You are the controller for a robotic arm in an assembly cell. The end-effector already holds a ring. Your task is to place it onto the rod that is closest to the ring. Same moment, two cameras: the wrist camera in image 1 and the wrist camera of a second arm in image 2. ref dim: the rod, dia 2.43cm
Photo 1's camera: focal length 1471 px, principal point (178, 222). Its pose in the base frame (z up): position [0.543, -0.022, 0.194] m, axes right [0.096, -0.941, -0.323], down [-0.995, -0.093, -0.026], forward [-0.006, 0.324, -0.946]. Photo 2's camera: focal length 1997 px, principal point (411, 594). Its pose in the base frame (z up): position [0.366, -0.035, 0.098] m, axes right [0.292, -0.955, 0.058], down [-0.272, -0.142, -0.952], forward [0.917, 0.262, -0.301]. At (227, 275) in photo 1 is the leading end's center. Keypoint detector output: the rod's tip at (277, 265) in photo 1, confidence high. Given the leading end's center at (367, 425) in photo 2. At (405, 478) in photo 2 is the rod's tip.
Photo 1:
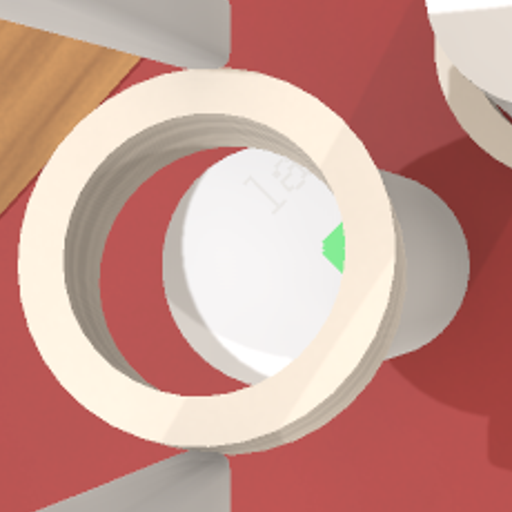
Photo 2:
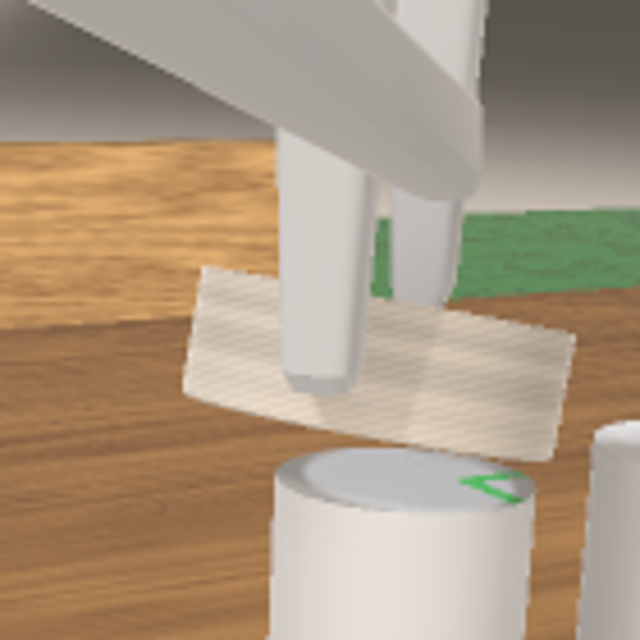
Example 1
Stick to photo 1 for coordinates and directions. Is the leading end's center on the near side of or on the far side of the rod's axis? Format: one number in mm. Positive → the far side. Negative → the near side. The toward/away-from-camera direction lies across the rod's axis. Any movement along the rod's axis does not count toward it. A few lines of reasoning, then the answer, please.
Photo 1: leading end at (227, 275), rod at (277, 265)
Photo 2: leading end at (367, 425), rod at (405, 478)
Let g be the gap along the axis, d the offset away from photo 1's camera, and s the offset downward in photo 1
s ≈ 0.8 mm
In photo 1 it looks 4.8 mm out along the axis: 0.26 g + 0.97 d - 0.01 s = 4.8
In photo 2 it looks 4.7 mm out along the axis: 0.97 g + 0.04 d - 0.24 s = 4.7
Solving: g = 4.9 mm, d = 3.6 mm
Answer: 3.6

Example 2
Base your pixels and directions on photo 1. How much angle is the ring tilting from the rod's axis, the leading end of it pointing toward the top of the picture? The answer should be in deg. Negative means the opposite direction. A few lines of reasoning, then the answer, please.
Leading end at (227, 275)
10 mm back along its center line: (204, 255)
If it were straight, that would be at (194, 275)
The difference has a component of 20.3 px toward the top of the picture
At about 11.07 px/mm, that's 20.3 / 11.07 = 1.8 mm
Its tail end leans asin(1.8 / 10) = 10° that way, so its leading end points toward the bottom of the picture
Answer: -10

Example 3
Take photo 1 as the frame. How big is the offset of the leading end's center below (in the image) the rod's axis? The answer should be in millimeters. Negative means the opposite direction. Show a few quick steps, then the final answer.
Leading end at (227, 275), rod at (277, 265)
Gap along the axis ≈ 4.9 mm
Pushed straight on, it lands at (241, 274)
Its miss has a component of 8.3 px toward the bottom of the picture
Scale that way ≈ 10.05 px/mm
Offset = 8.3 / 10.05 = 0.8 mm
Answer: 0.8

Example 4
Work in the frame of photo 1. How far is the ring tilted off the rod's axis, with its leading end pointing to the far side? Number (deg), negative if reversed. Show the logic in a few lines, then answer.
Leading end at (227, 275)
10 mm back along its center line: (204, 255)
If it were straight, that would be at (194, 275)
The difference has a component of 9.7 px to the near side
At about 10.53 px/mm, that's 9.7 / 10.53 = 0.9 mm
Its tail end leans asin(0.9 / 10) = 5° that way, so its leading end points to the far side
Answer: 5

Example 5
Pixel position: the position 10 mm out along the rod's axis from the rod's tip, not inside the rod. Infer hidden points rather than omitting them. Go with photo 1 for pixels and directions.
(249, 266)

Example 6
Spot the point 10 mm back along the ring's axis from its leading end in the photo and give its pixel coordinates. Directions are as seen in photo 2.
(386, 318)

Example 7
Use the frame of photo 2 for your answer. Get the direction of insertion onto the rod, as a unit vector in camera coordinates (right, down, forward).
[-0.06, 0.95, 0.30]

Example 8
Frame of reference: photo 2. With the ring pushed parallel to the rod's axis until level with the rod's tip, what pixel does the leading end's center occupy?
(364, 476)
